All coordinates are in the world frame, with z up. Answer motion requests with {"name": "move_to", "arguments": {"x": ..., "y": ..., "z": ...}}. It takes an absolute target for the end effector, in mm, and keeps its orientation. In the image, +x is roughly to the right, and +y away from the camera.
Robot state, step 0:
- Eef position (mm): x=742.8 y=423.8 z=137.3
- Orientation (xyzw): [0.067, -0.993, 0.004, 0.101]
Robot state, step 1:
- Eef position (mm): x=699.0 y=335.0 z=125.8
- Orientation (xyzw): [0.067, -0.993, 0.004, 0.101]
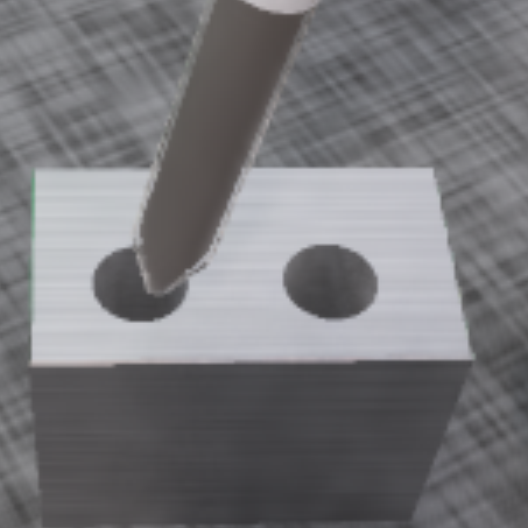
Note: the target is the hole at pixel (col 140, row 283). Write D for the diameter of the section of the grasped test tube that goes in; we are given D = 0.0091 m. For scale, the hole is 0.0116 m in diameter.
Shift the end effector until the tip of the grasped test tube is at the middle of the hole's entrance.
{"name": "move_to", "arguments": {"x": 697.7, "y": 343.9, "z": 115.2}}

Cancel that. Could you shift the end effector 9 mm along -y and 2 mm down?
{"name": "move_to", "arguments": {"x": 699.0, "y": 326.0, "z": 123.8}}

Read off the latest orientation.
[0.067, -0.993, 0.004, 0.101]
